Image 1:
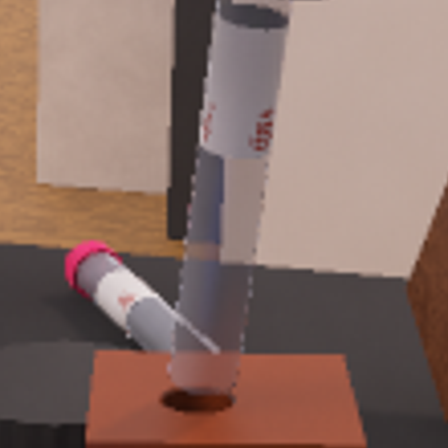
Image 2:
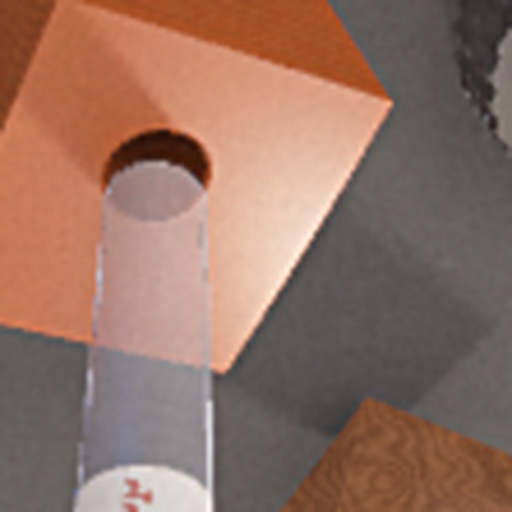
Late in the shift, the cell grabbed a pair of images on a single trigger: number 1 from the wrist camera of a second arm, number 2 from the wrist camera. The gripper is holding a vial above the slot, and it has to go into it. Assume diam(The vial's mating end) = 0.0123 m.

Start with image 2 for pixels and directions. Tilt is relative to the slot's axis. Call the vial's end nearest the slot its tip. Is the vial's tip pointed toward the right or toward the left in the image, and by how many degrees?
Toward the right, 10°
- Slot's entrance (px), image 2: (156, 176)
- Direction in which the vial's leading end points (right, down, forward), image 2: [0.13, -0.57, 0.81]
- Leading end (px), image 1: (202, 379)
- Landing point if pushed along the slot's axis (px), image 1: (201, 400)
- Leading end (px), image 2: (155, 199)
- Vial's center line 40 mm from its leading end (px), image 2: (146, 457)
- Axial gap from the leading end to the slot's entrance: 4 mm
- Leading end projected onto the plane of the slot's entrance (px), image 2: (149, 180)
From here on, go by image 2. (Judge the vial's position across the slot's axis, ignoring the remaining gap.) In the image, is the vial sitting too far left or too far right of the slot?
Left
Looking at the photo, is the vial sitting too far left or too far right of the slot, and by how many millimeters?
Too far left, 1 mm
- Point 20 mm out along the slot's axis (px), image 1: (201, 293)
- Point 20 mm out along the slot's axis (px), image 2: (187, 282)
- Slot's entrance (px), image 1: (197, 398)
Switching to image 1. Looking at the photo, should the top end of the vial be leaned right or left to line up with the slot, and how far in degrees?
Left, 5°
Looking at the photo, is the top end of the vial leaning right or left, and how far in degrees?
Right, 5°
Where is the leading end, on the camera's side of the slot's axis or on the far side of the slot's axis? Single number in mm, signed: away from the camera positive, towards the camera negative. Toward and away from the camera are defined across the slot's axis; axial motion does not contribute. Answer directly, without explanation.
-1
